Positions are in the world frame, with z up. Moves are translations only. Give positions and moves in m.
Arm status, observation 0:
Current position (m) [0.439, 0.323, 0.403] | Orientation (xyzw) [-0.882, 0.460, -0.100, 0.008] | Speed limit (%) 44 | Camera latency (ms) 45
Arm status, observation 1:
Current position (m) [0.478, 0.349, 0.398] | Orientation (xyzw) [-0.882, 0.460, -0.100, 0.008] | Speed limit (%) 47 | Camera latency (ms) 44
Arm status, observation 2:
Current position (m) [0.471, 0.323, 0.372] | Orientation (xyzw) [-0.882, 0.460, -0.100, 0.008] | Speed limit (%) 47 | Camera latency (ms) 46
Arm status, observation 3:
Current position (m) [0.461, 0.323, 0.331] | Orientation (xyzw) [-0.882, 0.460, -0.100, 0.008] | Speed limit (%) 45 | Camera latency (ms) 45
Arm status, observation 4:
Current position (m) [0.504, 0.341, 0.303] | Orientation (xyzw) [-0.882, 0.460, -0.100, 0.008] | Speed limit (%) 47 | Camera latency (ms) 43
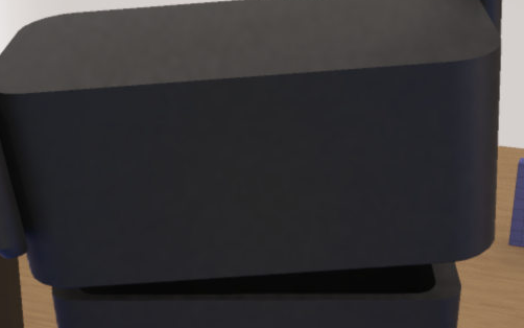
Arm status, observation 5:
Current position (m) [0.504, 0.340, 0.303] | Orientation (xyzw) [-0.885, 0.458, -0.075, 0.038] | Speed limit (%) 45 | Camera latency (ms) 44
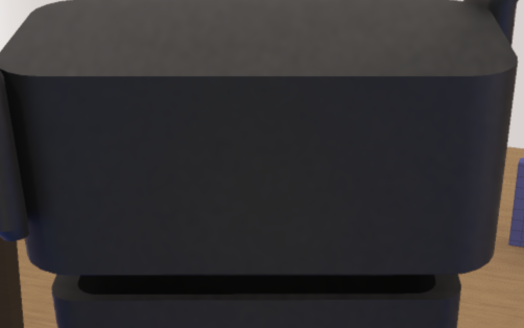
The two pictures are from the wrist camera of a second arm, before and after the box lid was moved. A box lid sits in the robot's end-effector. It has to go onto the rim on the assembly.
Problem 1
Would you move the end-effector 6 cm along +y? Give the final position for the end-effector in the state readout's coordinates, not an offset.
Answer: [0.504, 0.400, 0.303]
